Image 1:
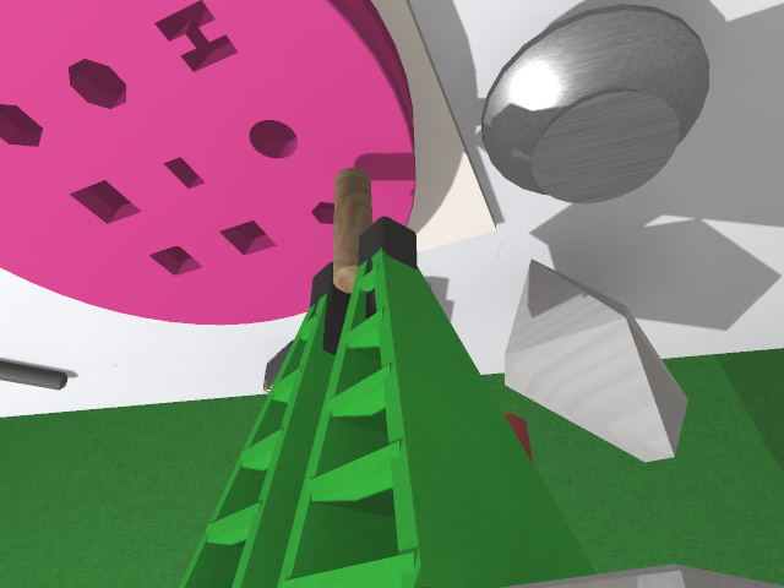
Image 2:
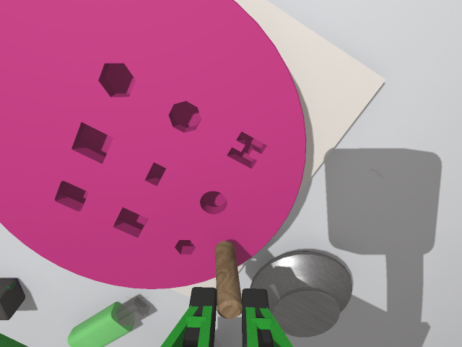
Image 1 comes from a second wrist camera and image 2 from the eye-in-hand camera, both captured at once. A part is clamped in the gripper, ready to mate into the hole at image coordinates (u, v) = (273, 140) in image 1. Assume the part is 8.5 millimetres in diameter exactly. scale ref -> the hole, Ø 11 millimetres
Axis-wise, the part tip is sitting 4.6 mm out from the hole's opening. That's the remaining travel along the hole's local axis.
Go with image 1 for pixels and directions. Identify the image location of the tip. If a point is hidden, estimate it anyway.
(352, 179)

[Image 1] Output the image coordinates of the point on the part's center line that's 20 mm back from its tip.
(353, 238)

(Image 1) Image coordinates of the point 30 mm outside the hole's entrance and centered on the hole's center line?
(254, 238)

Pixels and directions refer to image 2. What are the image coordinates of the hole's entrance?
(213, 202)

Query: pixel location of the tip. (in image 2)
(224, 247)

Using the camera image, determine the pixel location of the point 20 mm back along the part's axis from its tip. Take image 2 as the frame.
(227, 283)

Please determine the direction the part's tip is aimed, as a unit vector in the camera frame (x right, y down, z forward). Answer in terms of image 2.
[-0.07, -0.44, 0.90]

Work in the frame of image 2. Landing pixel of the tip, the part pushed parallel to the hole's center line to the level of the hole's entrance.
(225, 240)

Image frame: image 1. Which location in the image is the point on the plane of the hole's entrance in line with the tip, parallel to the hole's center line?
(353, 166)

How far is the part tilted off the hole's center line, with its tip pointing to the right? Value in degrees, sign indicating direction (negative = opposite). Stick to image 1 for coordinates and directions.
-2.1

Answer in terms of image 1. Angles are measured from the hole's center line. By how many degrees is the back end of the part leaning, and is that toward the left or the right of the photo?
2.1°, toward the right.

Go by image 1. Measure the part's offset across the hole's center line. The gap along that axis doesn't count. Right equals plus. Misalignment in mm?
19 mm

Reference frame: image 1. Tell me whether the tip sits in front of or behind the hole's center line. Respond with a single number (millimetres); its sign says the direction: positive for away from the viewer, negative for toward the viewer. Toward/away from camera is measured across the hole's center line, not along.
4

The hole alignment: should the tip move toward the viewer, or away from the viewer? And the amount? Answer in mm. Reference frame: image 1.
4 mm toward

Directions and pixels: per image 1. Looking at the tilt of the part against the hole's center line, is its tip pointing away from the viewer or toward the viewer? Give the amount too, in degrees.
4.6° away

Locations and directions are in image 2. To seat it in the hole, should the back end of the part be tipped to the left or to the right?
left

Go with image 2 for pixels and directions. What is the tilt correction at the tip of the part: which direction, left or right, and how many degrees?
Right, 5.0°
